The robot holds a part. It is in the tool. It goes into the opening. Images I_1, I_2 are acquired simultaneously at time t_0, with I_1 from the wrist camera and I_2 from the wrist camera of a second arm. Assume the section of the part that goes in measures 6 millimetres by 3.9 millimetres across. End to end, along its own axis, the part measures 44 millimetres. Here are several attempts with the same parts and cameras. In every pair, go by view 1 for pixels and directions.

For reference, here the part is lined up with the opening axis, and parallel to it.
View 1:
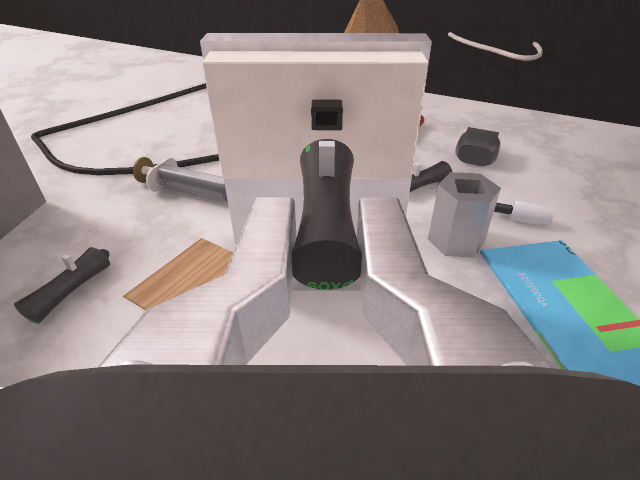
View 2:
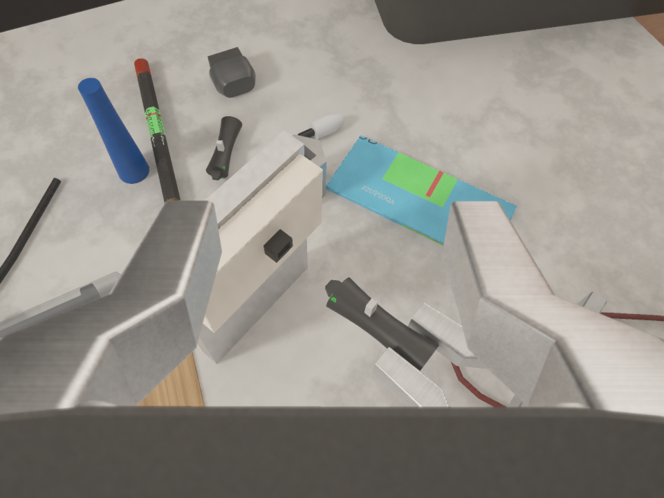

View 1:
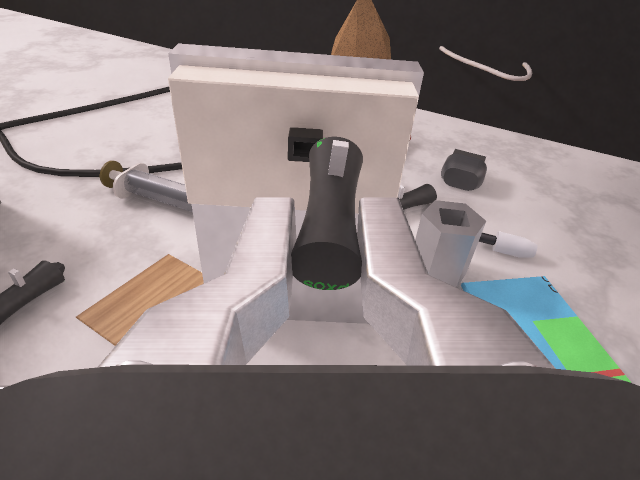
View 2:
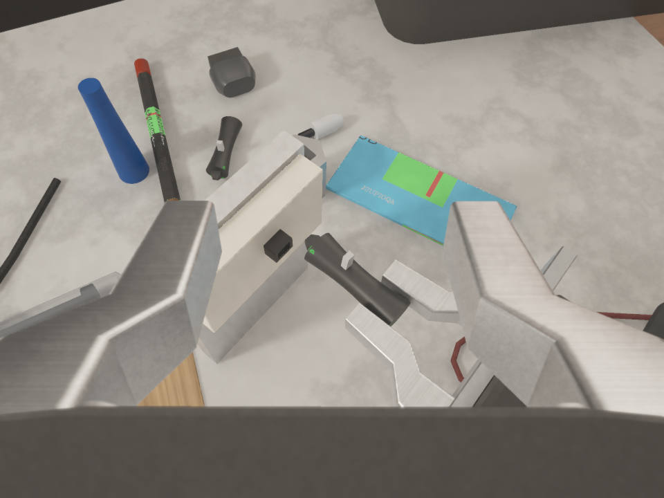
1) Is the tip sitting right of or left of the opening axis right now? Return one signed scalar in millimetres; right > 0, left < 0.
+9

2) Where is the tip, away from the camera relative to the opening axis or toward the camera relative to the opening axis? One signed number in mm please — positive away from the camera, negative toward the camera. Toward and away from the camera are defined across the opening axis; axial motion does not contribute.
-3

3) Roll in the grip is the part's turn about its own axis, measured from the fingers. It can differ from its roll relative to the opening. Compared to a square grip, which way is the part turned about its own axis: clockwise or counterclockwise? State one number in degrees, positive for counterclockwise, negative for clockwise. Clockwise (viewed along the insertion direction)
-7
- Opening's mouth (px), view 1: (305, 149)

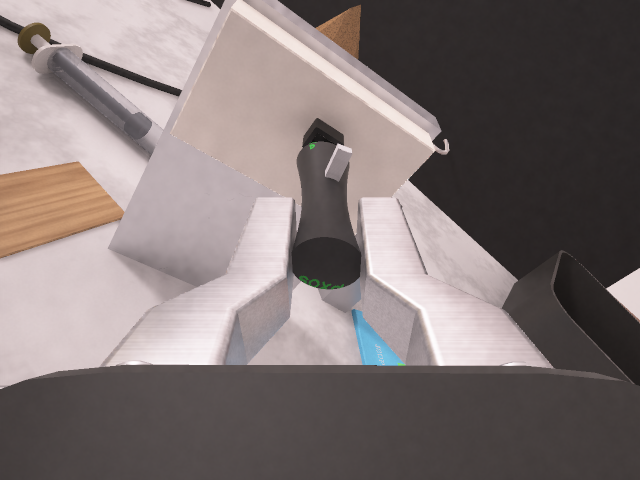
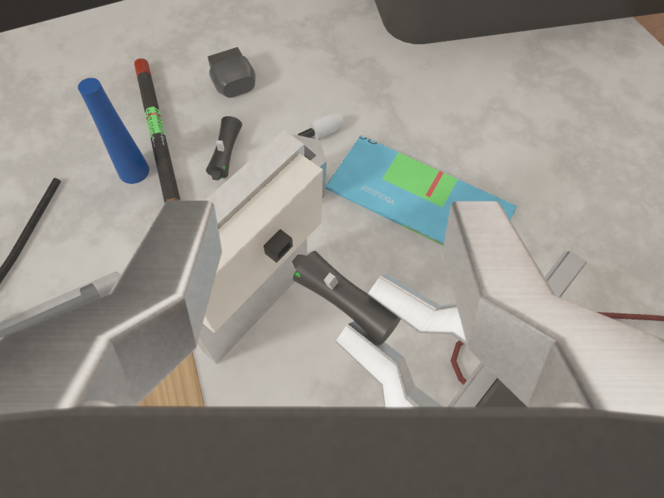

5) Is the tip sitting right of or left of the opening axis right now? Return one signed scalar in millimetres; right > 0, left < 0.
0

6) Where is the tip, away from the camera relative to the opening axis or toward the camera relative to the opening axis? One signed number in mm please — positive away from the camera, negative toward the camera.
0

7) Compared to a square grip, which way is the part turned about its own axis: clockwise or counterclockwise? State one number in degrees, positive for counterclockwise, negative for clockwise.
-22
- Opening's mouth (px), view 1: (323, 145)
